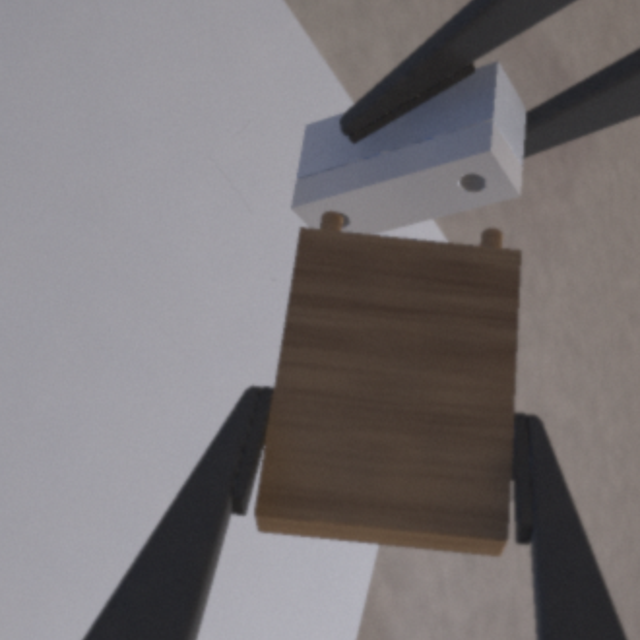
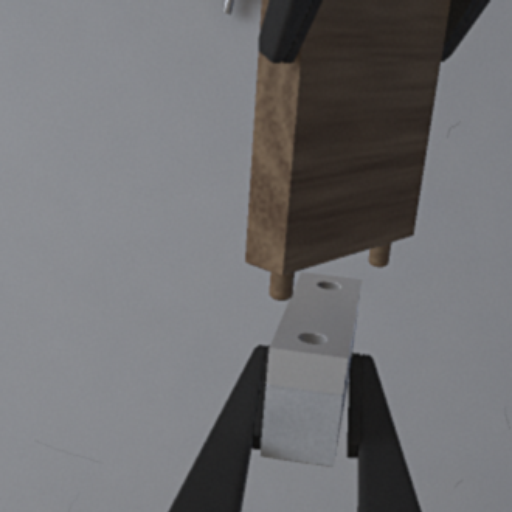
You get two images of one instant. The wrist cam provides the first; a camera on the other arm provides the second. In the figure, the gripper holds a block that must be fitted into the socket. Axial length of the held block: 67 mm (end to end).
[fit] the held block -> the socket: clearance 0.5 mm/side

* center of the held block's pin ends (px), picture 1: (412, 224)
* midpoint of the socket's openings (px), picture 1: (402, 202)
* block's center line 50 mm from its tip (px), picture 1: (389, 446)
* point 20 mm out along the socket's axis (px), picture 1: (392, 282)
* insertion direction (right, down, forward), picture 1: [0.10, -0.90, 0.42]
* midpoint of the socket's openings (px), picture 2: (321, 309)
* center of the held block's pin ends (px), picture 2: (332, 280)
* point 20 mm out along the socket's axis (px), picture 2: (331, 216)
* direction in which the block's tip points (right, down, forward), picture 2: [-0.10, 0.90, 0.43]
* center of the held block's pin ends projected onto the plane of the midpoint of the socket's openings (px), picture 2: (328, 317)
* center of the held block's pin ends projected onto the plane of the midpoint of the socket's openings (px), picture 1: (416, 192)

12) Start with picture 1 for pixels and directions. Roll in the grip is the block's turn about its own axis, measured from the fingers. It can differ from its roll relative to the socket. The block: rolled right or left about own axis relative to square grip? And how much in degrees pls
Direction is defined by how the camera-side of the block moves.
0 degrees

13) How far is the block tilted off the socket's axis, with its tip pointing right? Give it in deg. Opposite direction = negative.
-1

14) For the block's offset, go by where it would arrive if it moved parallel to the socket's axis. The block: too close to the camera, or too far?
Too close

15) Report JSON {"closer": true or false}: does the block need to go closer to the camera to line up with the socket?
{"closer": false}

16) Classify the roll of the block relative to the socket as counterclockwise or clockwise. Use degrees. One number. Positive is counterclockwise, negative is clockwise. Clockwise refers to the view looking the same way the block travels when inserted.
-32

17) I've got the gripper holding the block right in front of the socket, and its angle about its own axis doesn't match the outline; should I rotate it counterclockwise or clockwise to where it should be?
Rotate it 32° counterclockwise.

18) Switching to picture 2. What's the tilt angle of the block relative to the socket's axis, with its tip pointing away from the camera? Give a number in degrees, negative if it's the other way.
1
